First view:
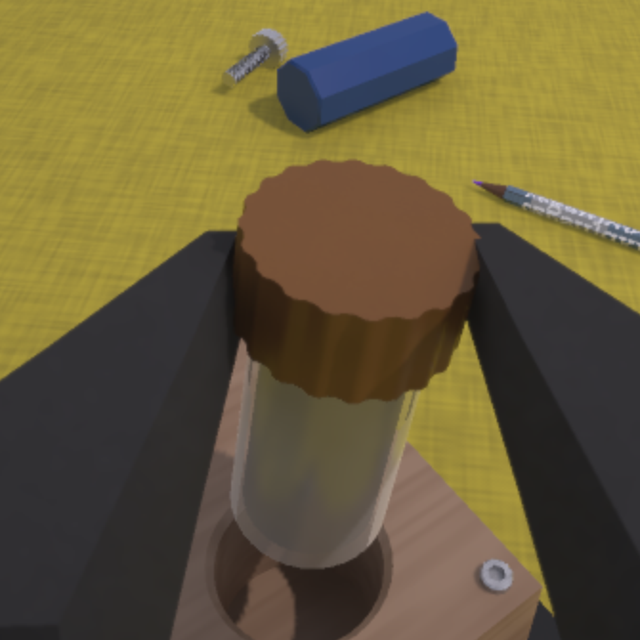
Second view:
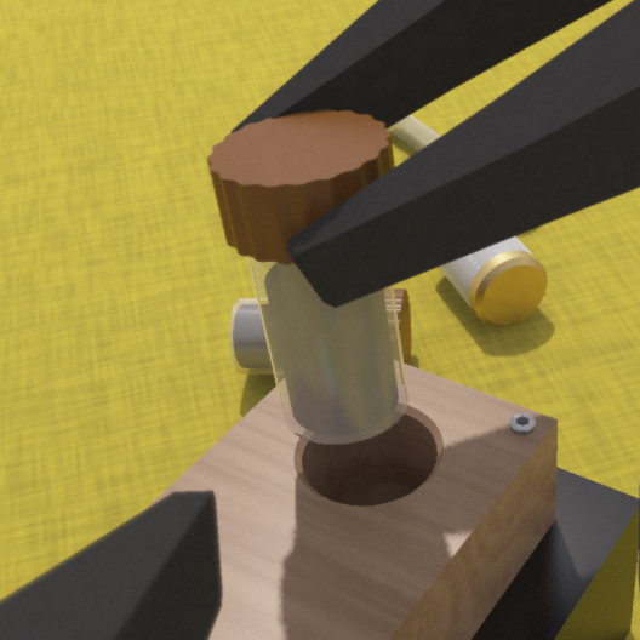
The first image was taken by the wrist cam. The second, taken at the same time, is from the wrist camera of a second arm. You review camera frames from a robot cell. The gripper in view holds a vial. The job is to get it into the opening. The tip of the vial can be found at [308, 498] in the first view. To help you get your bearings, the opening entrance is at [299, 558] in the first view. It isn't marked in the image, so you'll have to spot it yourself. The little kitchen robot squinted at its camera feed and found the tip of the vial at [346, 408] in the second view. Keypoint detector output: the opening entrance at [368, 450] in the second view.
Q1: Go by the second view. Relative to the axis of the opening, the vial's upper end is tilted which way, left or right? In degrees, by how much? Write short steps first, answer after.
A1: Tip at [346, 408]
50 mm back along its center line: [305, 182]
If it were straight, that would be at [313, 195]
The difference has a component of 6.4 px left
At about 5.77 px/mm, that's 6.4 / 5.77 = 1.1 mm
Its upper end leans asin(1.1 / 50) = 1° that way, so its tip points right
So: left, 1°
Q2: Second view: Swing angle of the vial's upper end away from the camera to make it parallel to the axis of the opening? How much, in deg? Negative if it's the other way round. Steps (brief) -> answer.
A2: If it were straight, the vial would be seen about 48° from end-on
It's seen about 54° from end-on
Its upper end leans 54 - 48 = 6° away from the camera, so its tip points towards the camera
So: -6
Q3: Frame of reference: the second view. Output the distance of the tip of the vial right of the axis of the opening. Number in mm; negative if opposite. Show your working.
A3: Tip at [346, 408], opening at [368, 450]
Gap along the axis ≈ 12.2 mm
Pushed straight in, it lands at [353, 451]
Its miss has a component of 15.7 px left
Scale that way ≈ 4.78 px/mm
Offset = 15.7 / 4.78 = 3.3 mm
So: -3.3
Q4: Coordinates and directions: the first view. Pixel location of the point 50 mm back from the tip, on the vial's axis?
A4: [354, 270]
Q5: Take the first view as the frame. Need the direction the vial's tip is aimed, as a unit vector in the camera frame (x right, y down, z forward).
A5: [-0.15, 0.82, 0.55]
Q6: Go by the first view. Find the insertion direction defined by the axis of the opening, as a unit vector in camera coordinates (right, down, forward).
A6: [-0.04, 0.83, 0.56]
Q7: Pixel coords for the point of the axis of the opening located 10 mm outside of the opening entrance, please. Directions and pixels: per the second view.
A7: [363, 415]
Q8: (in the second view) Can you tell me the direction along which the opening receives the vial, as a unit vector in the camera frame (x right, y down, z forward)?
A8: [0.06, 0.75, 0.66]
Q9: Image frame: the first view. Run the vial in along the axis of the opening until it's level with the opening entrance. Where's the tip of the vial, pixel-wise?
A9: [306, 541]
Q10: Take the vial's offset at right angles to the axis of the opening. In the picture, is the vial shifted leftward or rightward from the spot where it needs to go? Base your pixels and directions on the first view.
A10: It's shifted rightward.
